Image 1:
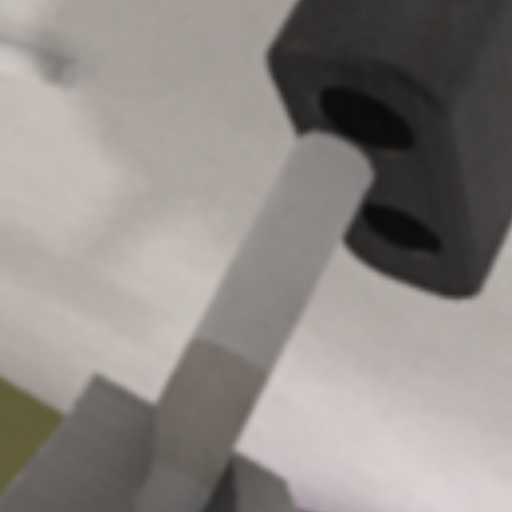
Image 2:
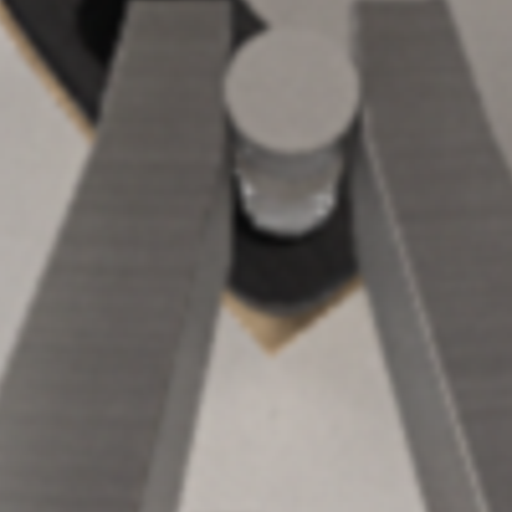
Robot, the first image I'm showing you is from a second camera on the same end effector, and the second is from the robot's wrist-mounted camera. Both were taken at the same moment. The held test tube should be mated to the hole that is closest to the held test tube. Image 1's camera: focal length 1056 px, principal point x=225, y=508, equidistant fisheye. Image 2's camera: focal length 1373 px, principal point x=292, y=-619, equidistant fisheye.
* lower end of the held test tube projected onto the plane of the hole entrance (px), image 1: x=358, y=114
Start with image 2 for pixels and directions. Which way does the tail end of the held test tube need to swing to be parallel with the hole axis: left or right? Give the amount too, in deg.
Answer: 0°
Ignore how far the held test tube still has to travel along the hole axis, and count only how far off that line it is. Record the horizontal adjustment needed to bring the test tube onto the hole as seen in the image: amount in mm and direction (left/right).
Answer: 1 mm left
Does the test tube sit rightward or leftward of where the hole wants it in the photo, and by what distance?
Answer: Rightward, 1 mm
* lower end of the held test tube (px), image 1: x=336, y=155
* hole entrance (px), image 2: x=276, y=192
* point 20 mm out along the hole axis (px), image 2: x=277, y=170
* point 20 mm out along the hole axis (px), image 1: x=299, y=243
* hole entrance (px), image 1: x=364, y=121
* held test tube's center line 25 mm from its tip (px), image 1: x=251, y=316
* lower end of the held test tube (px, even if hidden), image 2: x=288, y=192
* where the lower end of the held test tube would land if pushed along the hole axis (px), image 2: x=287, y=199
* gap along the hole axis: 7 mm
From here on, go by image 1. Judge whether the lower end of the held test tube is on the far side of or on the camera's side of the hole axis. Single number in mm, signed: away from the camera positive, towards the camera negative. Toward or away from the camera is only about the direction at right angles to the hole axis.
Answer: -1
